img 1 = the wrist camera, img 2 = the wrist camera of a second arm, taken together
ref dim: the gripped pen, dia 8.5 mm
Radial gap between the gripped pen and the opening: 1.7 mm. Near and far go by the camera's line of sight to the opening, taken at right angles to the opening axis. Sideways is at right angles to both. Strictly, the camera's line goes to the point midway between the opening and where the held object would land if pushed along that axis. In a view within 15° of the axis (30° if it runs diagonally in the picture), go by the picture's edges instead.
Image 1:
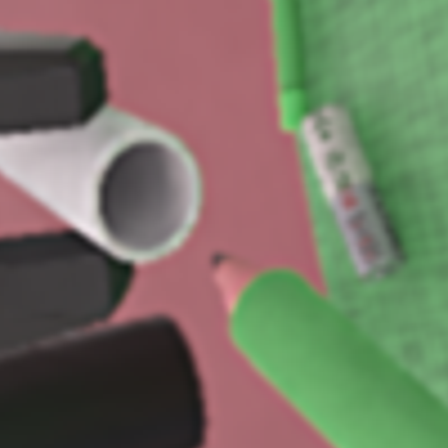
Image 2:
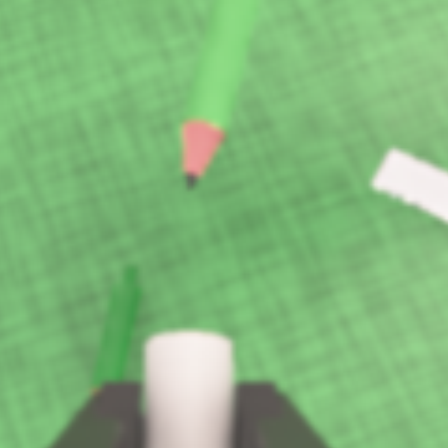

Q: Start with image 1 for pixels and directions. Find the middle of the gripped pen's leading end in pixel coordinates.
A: [215, 256]

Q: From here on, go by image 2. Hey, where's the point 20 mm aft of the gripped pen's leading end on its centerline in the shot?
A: [213, 90]

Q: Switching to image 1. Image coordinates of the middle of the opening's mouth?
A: [146, 196]

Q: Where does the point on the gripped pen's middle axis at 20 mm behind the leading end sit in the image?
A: [319, 359]

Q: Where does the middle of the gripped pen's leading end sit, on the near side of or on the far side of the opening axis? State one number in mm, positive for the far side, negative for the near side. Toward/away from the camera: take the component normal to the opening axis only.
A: -2.1

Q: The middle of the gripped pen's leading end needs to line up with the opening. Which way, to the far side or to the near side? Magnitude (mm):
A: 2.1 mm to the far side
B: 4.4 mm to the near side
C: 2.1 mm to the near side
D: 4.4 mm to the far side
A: A

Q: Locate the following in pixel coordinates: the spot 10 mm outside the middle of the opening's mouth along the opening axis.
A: [178, 214]

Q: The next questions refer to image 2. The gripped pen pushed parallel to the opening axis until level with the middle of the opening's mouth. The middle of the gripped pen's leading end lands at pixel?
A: [188, 338]

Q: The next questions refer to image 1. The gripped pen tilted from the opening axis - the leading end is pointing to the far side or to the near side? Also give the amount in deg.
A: 9° to the near side

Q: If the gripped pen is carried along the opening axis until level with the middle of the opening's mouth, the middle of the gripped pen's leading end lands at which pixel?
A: [123, 202]

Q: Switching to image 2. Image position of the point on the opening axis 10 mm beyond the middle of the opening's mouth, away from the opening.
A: [188, 284]

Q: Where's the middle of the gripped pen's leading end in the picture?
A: [188, 189]

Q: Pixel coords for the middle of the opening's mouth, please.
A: [188, 342]

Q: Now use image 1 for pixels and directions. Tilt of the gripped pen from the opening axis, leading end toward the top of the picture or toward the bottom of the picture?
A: Up

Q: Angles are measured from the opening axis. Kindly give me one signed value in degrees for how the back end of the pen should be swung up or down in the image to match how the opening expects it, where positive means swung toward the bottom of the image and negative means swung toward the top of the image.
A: -9°
